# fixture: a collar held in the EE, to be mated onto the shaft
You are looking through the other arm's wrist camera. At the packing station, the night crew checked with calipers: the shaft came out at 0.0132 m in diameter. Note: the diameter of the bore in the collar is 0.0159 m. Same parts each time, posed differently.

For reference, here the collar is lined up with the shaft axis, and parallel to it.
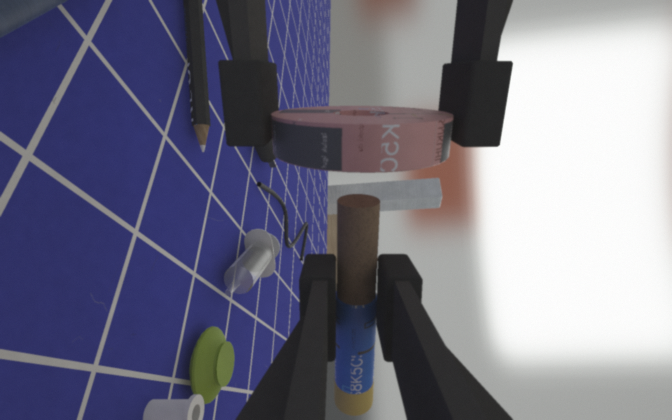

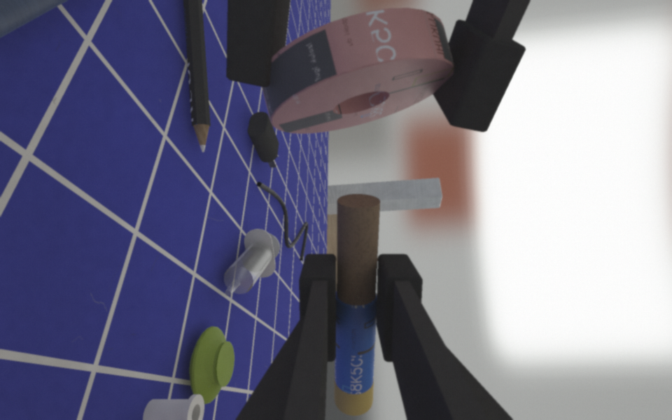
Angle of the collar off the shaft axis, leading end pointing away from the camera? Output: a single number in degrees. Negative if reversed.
-20.2

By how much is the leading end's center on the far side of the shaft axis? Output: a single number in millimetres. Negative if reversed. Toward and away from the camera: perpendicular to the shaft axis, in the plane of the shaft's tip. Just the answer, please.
-3

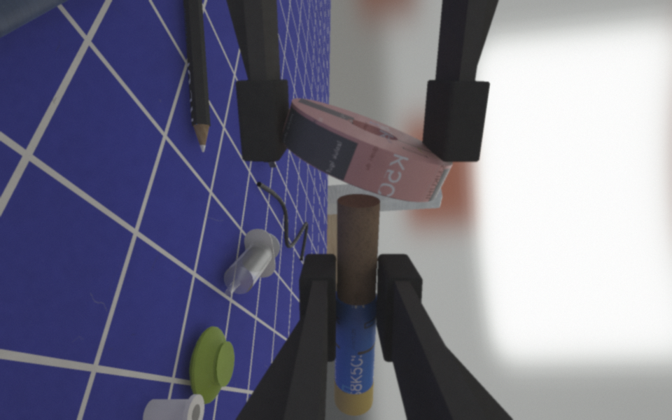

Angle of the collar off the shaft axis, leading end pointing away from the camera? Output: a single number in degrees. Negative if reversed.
+0.8

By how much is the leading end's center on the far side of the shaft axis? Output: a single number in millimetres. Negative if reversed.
+4
